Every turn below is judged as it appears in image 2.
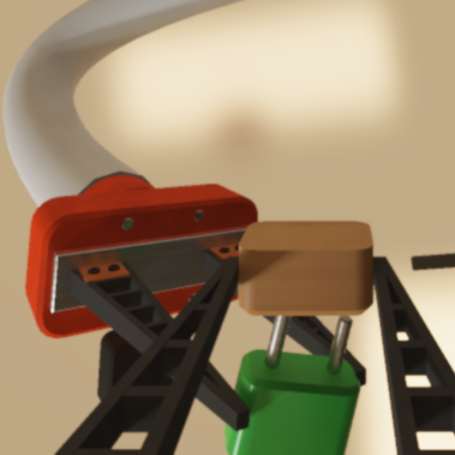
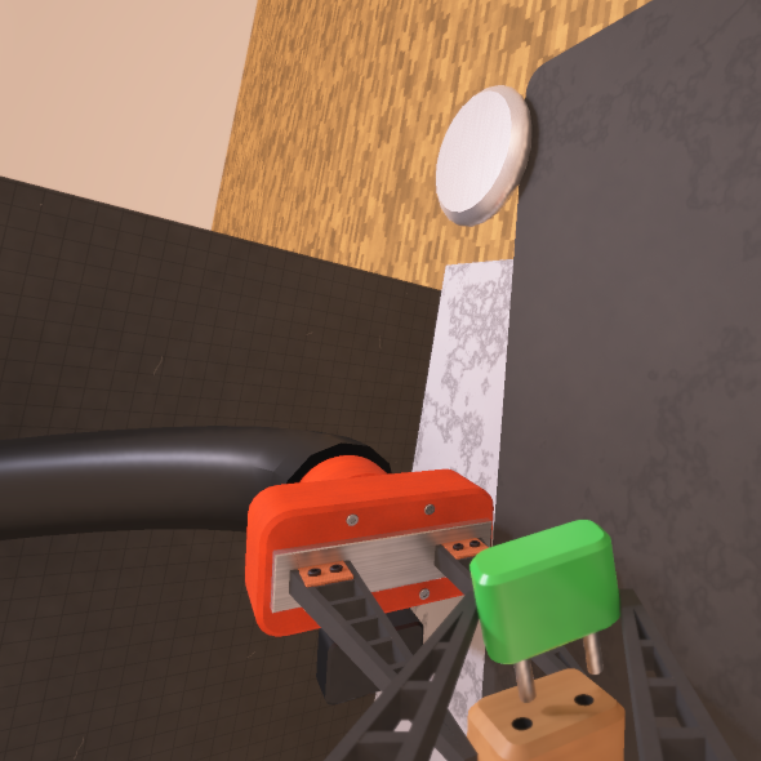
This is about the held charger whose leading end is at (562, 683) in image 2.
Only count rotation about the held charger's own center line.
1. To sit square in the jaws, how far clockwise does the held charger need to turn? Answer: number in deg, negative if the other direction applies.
21
